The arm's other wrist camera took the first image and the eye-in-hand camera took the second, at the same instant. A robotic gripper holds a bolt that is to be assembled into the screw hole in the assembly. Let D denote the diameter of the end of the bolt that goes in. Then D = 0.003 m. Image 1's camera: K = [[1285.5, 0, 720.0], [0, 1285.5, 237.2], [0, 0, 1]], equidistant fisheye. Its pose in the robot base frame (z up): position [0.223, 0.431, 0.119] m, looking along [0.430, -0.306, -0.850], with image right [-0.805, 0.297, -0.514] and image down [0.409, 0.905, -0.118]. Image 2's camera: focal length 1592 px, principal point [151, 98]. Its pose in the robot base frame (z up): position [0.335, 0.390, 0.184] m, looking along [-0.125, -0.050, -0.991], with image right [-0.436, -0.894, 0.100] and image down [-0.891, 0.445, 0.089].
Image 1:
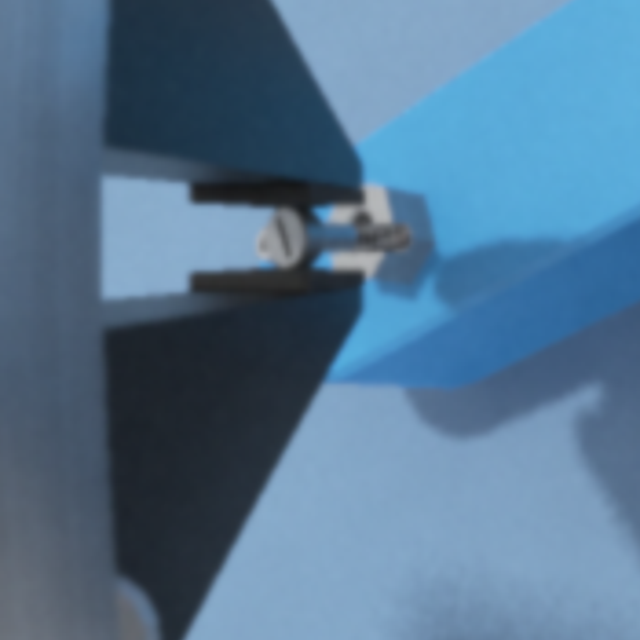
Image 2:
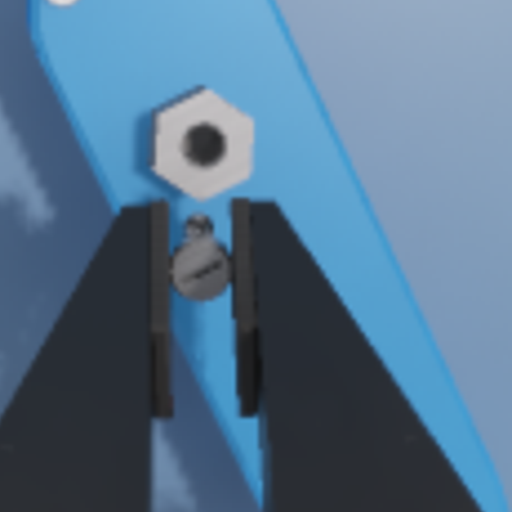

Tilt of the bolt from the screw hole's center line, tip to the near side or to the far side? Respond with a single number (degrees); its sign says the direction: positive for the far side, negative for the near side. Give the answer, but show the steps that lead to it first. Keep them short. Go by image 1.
If it were straight, the bolt would be seen about 46° from end-on
It's seen about 41° from end-on
Its back end leans 46 - 41 = 5° to the near side, so its tip points to the far side
Answer: 5
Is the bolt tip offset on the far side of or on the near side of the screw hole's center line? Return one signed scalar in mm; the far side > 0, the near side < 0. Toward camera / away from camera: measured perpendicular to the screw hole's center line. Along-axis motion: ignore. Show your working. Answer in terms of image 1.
Tip at [401, 237], screw hole at [358, 230]
Gap along the axis ≈ 1.3 mm
Pushed straight in, it lands at [410, 239]
Its miss has a component of 52.6 px to the near side
Scale that way ≈ 6.69 px/mm
Offset = 52.6 / 6.69 = 7.9 mm
Answer: -7.9
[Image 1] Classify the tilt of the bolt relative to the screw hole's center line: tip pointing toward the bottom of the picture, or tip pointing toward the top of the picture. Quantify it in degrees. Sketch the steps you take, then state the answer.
Tip at [401, 237]
10 mm back along its center line: [331, 237]
If it were straight, that would be at [327, 225]
The difference has a component of 11.7 px toward the bottom of the picture
At about 10.75 px/mm, that's 11.7 / 10.75 = 1.1 mm
Its back end leans asin(1.1 / 10) = 6° that way, so its tip points toward the top of the picture
Answer: 6° up
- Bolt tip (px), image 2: [198, 227]
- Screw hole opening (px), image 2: [204, 145]
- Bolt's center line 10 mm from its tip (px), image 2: [200, 253]
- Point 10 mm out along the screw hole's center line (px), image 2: [218, 158]
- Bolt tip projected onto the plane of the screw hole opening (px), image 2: [197, 224]
